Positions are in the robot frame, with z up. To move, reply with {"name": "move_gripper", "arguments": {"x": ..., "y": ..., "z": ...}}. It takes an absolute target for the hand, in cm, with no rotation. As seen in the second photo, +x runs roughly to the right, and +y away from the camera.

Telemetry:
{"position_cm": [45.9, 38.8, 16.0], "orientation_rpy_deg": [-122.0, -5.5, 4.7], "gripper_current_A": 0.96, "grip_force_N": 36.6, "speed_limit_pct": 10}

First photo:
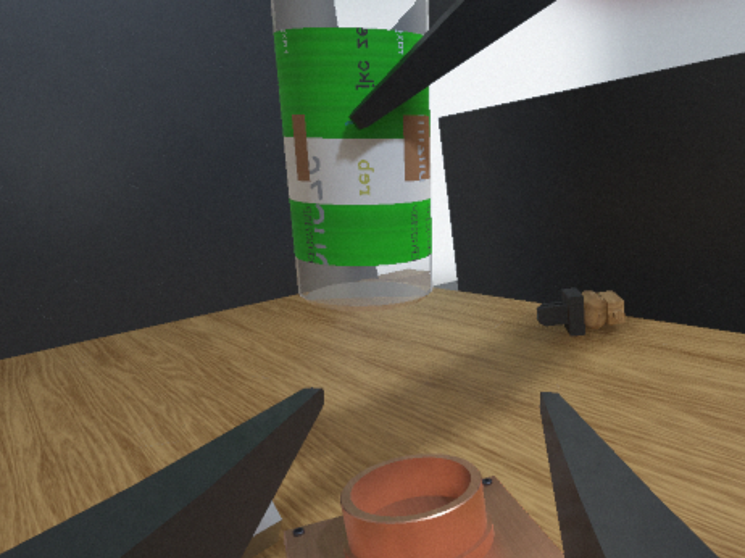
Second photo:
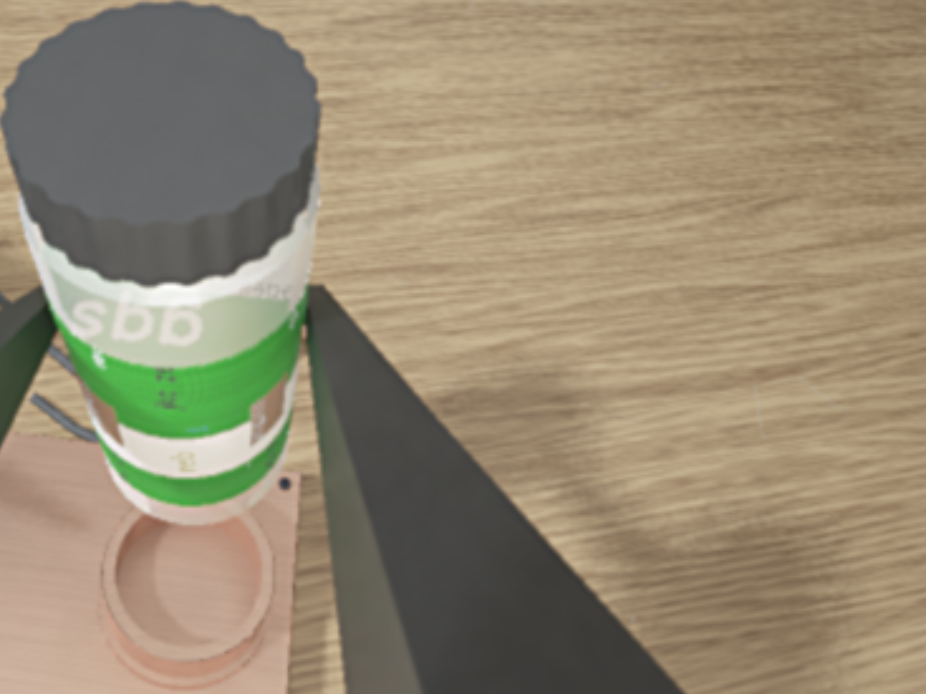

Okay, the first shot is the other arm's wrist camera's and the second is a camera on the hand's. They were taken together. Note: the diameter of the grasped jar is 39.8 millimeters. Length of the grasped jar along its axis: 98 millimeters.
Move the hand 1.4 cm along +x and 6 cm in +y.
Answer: {"name": "move_gripper", "arguments": {"x": 47.3, "y": 44.8, "z": 16.0}}

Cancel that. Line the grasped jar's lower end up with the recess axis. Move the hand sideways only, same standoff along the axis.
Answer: {"name": "move_gripper", "arguments": {"x": 46.1, "y": 38.3, "z": 16.0}}
